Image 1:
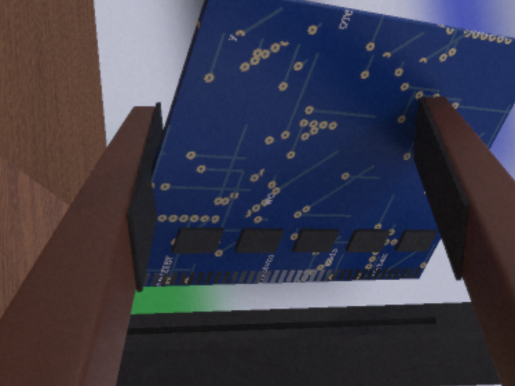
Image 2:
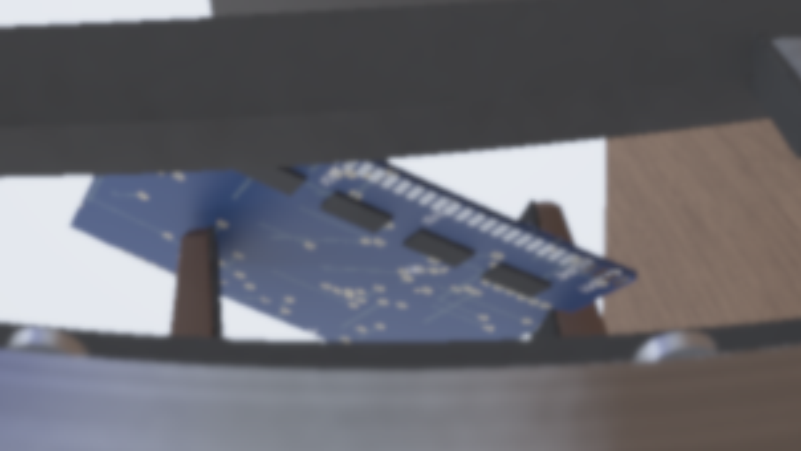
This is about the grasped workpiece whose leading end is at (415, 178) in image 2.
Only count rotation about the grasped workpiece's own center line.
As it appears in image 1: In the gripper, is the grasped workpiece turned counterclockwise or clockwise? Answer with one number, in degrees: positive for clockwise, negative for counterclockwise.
-22.0

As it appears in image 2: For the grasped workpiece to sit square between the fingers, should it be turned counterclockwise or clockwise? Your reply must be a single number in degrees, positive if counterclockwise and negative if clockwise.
22.0
